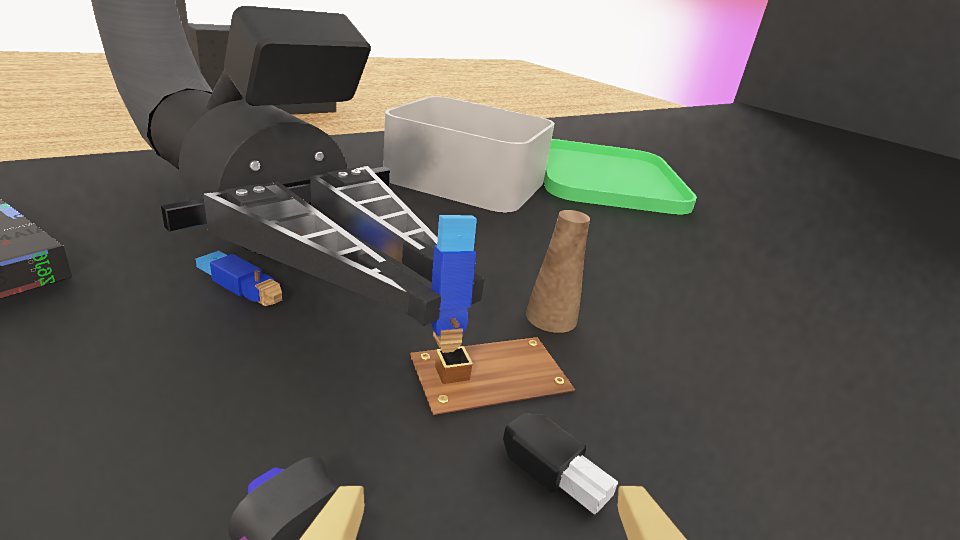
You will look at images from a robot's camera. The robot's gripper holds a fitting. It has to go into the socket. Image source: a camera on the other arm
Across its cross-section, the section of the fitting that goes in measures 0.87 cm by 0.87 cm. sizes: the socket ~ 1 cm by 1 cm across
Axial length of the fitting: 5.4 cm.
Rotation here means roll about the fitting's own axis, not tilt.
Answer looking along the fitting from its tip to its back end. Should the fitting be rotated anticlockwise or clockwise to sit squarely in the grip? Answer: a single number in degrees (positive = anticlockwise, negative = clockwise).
-24.8

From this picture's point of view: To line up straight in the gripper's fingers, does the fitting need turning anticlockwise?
Yes

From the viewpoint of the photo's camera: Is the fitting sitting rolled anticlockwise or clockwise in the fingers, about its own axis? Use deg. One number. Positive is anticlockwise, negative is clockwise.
-24.8
